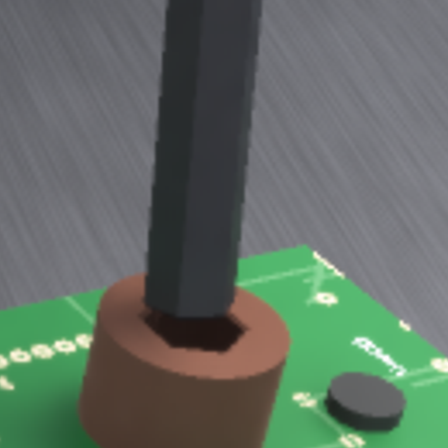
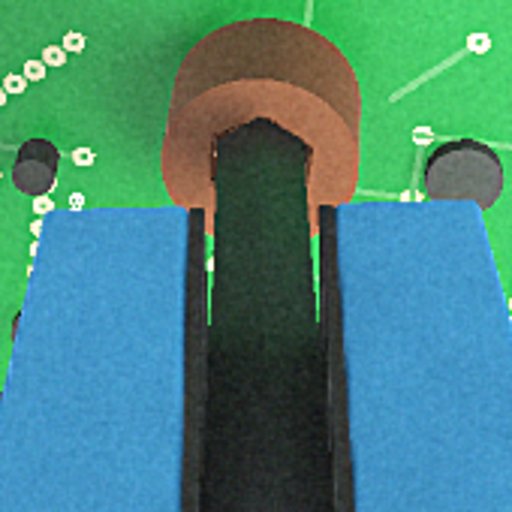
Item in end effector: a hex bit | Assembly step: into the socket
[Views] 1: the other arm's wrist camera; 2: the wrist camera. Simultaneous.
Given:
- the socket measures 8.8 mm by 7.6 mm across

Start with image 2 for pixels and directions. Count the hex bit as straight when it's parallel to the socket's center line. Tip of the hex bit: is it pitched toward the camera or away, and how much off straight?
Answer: Away, 14°
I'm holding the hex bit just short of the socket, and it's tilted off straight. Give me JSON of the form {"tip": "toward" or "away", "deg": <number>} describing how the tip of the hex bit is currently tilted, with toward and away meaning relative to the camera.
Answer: {"tip": "away", "deg": 14}
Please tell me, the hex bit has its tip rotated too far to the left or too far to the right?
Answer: Too far to the left.
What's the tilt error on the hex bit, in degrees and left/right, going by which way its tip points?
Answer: 2° left
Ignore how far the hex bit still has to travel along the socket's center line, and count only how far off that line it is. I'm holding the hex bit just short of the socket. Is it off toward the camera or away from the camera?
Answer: It's off toward the camera.
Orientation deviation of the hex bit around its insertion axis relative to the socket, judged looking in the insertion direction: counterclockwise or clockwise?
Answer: counterclockwise
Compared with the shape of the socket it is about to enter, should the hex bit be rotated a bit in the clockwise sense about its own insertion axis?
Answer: Yes
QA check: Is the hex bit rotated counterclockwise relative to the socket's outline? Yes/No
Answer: Yes
